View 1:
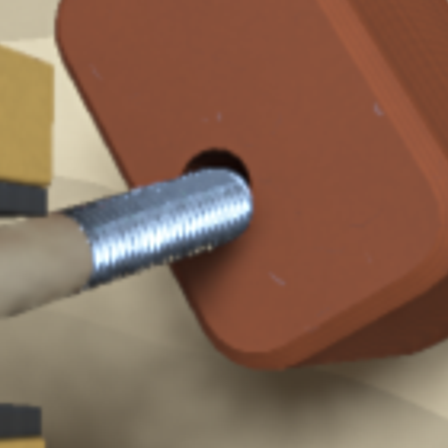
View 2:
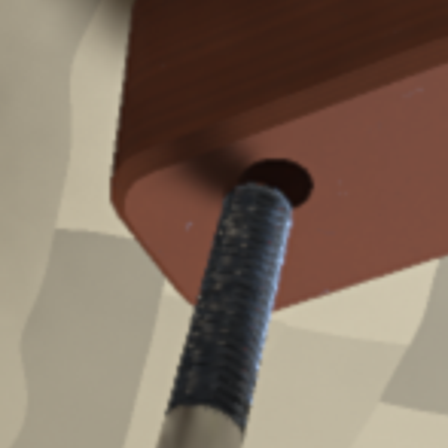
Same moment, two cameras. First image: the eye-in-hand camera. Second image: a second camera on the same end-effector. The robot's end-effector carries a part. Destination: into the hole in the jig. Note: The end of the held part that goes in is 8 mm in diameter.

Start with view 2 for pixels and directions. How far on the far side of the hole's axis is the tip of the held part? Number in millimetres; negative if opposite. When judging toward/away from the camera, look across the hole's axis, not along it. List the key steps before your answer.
View 2: leading end at (258, 207), hole at (276, 185)
View 1: leading end at (219, 205), hole at (213, 188)
Let g be the gap along the axis, d the offset away from view 2's camera, and s the offset to the right in view 2
s ≈ -2.0 mm
In view 2 it looks 2.4 mm out along the axis: 0.71 g + 0.71 d + 0.01 s = 2.4
In view 1 it looks -0.8 mm out along the axis: 0.49 g - 0.86 d + 0.16 s = -0.8
Solving: g = 1.8 mm, d = 1.6 mm
Answer: 1.6

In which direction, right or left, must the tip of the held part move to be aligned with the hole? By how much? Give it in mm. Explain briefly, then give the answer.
Leading end at (258, 207), hole at (276, 185)
Gap along the axis ≈ 1.9 mm
Pushed straight in, it lands at (258, 195)
Its miss has a component of 18.1 px left
Scale that way ≈ 8.84 px/mm
Offset = 18.1 / 8.84 = 2.0 mm
Answer: Right, 2.0 mm

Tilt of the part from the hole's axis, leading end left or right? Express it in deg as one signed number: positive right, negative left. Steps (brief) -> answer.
Leading end at (258, 207)
20 mm back along its center line: (222, 350)
If it were straight, that would be at (258, 355)
The difference has a component of 36.0 px left
At about 10.03 px/mm, that's 36.0 / 10.03 = 3.6 mm
Its back end leans asin(3.6 / 20) = 10° that way, so its leading end points right
Answer: 10
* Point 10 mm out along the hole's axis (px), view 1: (163, 184)
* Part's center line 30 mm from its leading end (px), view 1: (52, 256)
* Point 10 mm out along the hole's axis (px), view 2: (277, 253)
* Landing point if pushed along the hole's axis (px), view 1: (229, 205)
